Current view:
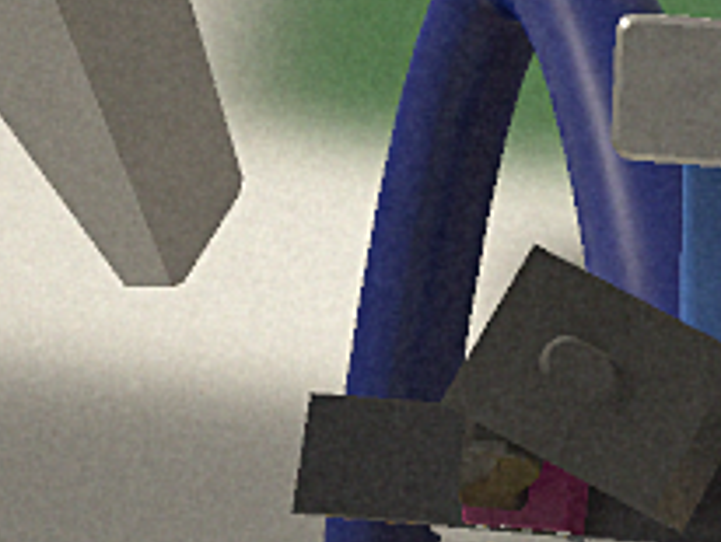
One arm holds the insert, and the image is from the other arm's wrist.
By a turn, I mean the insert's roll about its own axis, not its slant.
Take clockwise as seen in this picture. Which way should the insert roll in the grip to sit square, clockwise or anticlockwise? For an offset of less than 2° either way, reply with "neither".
Anticlockwise

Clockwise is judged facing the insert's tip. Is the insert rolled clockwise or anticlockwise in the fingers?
Clockwise

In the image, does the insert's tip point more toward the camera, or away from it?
Toward

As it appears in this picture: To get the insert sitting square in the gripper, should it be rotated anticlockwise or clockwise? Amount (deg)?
23.6° anticlockwise

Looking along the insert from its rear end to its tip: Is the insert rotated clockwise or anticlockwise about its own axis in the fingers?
Anticlockwise
